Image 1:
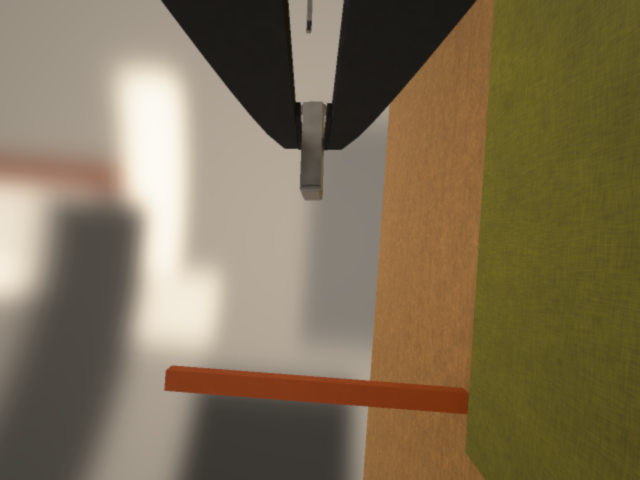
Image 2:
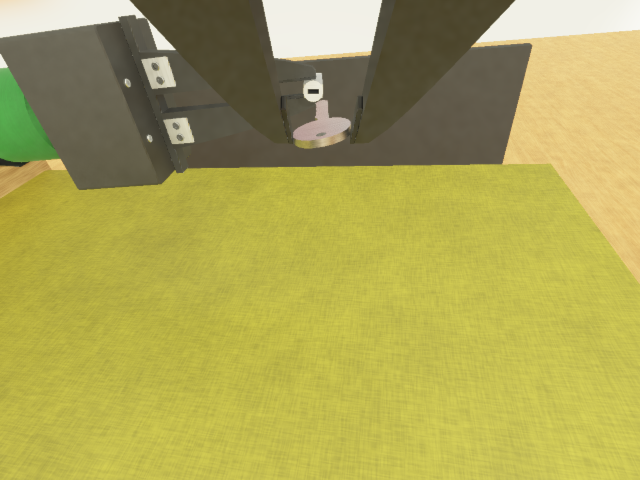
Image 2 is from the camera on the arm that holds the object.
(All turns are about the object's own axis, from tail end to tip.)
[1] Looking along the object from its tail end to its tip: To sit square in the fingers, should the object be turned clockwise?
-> Yes
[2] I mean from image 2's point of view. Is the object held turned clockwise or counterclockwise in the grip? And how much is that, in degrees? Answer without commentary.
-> Counterclockwise, 11°
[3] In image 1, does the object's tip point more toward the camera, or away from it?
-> Toward
